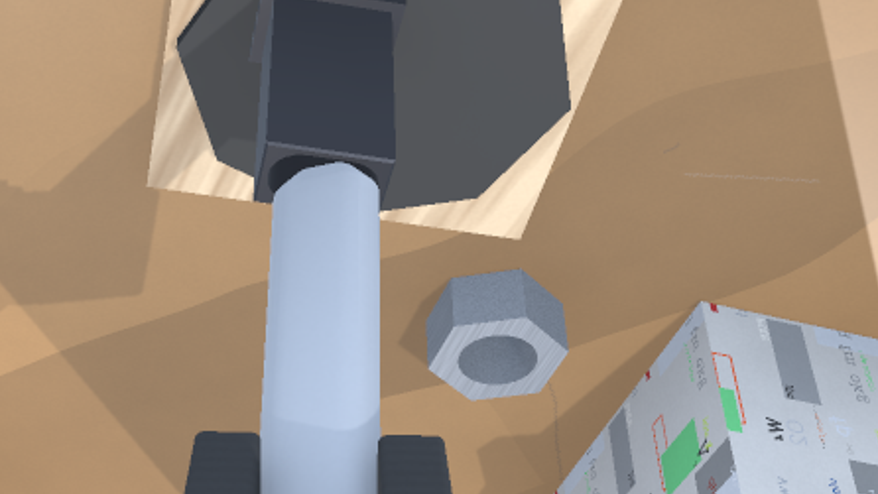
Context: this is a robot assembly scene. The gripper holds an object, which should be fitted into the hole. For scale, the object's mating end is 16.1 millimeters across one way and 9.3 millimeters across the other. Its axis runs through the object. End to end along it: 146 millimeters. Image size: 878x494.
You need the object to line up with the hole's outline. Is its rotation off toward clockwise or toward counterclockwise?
It's off toward counterclockwise.
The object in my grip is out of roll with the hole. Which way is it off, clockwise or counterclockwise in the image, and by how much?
Counterclockwise, by 28°.
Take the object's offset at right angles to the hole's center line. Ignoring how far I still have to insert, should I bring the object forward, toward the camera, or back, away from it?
I should bring it back.
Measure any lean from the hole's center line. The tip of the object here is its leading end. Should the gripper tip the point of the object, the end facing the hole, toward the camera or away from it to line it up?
Away from it
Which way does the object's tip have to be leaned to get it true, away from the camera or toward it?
Away
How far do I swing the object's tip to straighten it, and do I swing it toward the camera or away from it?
3°, away from the camera
